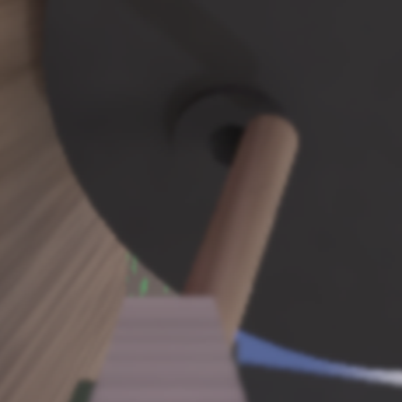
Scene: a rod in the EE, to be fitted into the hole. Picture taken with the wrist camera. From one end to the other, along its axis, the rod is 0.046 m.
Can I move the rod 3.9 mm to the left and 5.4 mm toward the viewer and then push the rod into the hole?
Not yet. That move goes the wrong way. Tilt the rod's tail end 7 degrees to the right and 5 degrees toward the viewer, pivoting on its tip. Shift the rod 3.9 mm to the left and 5.4 mm away from the viewer. Then guide it straight in.
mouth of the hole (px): (234,146)
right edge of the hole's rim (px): (259,152)
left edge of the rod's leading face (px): (252,127)
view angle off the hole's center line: 38 degrees
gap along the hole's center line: 3.4 mm
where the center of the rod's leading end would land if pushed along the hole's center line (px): (276,114)
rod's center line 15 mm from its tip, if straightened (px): (257,231)
